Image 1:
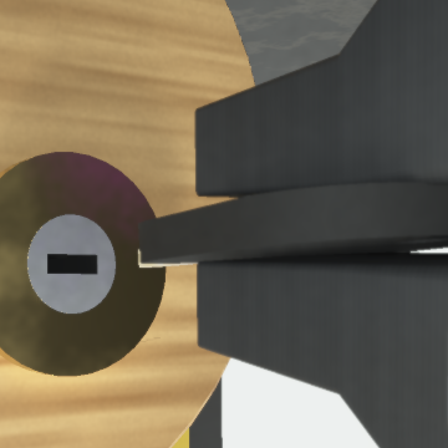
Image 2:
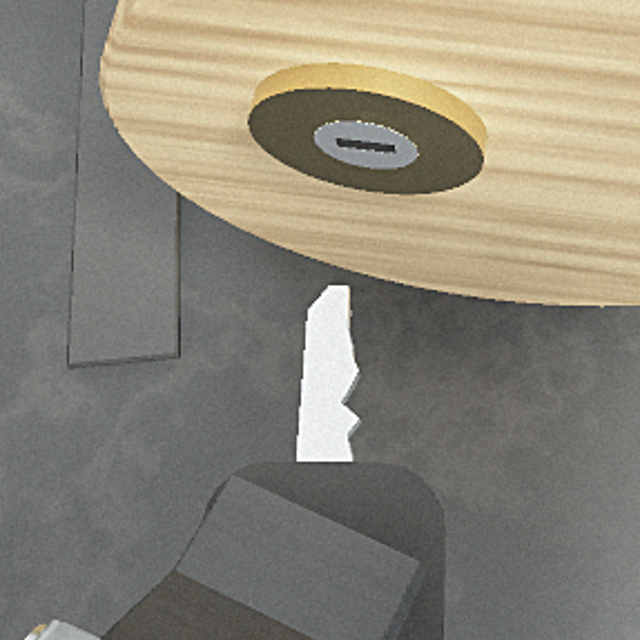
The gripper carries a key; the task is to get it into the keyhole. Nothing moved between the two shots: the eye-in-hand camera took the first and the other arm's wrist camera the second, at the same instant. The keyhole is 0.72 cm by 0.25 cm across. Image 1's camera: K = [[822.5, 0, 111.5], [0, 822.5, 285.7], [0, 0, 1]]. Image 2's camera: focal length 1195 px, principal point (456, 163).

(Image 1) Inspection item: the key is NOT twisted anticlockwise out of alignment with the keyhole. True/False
False

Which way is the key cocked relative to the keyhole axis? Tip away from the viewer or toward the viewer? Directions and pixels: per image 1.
away

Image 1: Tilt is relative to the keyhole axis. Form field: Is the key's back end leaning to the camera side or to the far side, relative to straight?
The back end leans 6.6° to the camera side.

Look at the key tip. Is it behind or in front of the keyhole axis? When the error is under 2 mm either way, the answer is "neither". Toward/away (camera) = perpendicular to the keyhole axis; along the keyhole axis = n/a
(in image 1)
neither

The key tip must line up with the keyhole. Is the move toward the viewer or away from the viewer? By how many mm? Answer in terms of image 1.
away, 0.2 mm

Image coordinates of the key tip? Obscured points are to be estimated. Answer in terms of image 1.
(147, 258)

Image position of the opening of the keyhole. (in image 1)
(72, 264)

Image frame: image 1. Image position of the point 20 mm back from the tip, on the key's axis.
(248, 243)

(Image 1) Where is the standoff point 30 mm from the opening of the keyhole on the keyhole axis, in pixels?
(216, 253)

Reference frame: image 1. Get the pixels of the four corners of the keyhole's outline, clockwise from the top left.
(47, 253), (97, 254), (97, 274), (47, 273)

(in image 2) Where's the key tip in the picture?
(340, 287)

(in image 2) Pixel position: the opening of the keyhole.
(365, 145)

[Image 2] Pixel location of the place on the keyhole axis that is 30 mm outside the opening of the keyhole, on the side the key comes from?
(318, 390)

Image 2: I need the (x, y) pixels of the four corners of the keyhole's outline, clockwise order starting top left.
(335, 137), (394, 144), (396, 153), (337, 146)

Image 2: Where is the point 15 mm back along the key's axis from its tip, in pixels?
(331, 419)

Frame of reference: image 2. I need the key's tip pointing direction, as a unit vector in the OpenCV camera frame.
[0.03, -0.92, 0.40]

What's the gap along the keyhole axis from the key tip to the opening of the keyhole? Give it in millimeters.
18.0 mm

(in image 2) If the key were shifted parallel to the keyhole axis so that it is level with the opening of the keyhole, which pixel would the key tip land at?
(367, 145)

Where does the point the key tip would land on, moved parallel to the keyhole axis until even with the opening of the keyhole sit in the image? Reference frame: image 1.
(70, 264)
